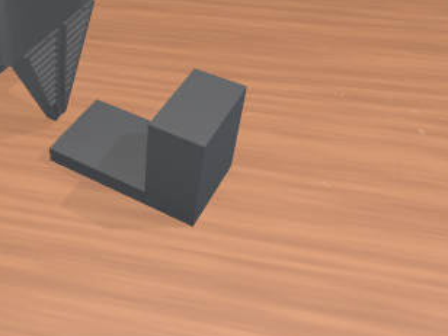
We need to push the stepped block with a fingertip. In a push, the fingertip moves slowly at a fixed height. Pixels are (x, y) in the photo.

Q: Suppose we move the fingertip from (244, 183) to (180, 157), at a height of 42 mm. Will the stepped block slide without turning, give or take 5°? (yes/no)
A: no
